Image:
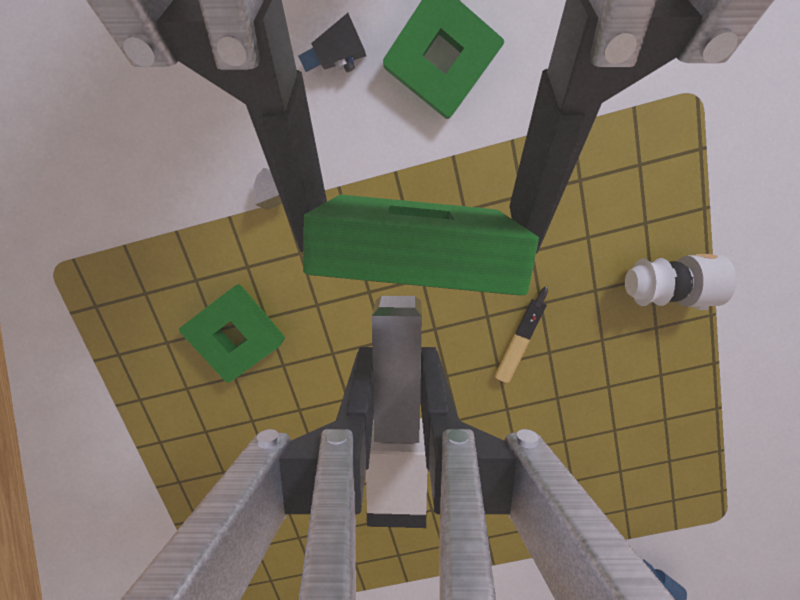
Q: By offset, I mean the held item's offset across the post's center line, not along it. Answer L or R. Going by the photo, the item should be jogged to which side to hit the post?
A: L
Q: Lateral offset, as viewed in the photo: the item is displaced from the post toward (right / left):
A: Right
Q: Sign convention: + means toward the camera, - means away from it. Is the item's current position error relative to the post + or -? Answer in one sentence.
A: The error is +.
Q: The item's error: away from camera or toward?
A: Toward the camera.
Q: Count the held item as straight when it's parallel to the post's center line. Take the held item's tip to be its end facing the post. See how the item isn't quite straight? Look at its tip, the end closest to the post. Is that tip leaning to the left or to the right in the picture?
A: Left
